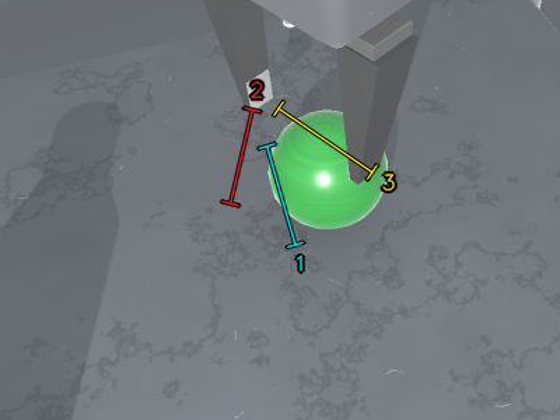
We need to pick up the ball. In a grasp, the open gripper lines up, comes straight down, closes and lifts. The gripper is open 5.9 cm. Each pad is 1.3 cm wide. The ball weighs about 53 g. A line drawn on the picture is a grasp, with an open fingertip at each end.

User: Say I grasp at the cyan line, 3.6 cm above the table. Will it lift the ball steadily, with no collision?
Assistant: No
